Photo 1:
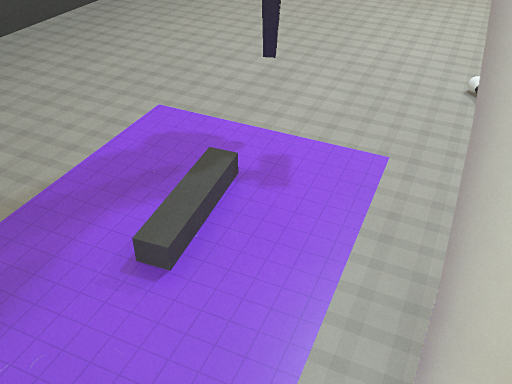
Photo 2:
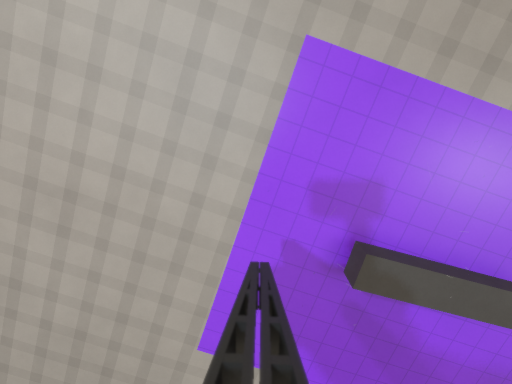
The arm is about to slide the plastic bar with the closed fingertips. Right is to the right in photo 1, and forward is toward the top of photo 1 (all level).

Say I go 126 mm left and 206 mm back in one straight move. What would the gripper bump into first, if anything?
Nothing
